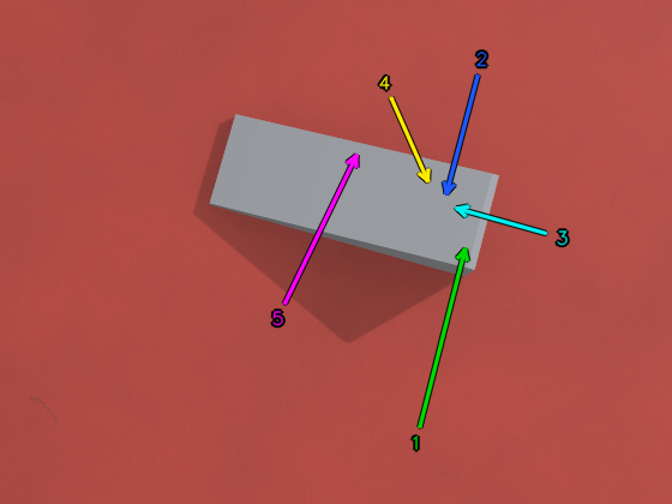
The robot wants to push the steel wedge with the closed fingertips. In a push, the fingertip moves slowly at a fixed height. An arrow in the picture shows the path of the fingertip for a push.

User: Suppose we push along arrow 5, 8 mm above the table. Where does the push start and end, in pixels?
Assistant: From [285, 303] to [356, 155]

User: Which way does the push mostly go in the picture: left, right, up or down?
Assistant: up

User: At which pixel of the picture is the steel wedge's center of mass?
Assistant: [382, 201]

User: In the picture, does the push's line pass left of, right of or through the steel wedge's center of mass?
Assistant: Left of it

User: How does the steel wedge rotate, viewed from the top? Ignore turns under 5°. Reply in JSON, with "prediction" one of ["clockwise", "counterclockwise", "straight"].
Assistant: {"prediction": "clockwise"}
